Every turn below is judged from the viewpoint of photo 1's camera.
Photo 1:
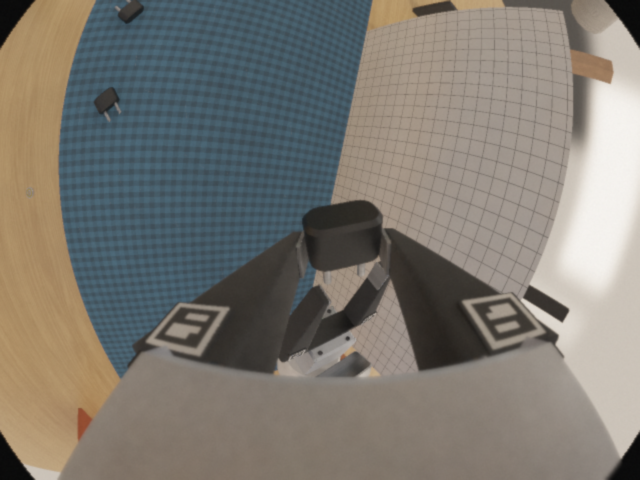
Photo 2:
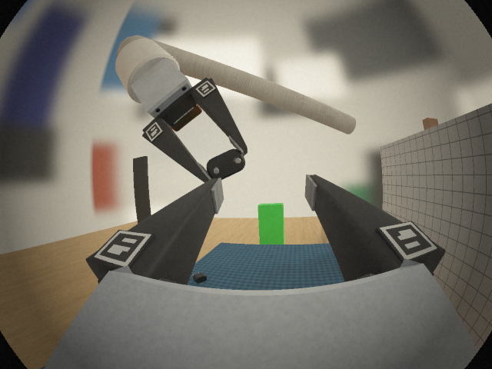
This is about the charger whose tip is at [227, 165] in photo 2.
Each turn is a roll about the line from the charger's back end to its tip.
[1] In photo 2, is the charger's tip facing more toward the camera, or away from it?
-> Toward
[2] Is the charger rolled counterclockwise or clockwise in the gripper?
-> Counterclockwise
